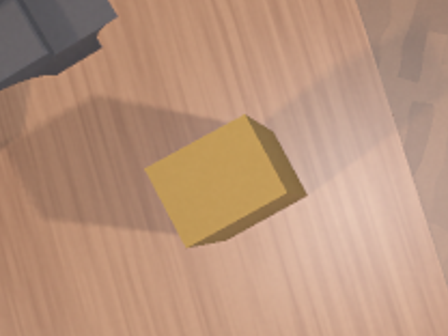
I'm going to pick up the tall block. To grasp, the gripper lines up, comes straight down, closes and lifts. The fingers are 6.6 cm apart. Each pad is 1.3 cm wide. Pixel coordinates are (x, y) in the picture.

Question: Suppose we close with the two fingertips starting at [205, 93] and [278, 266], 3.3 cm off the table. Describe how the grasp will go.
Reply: It's held firmly, and lifts cleanly.
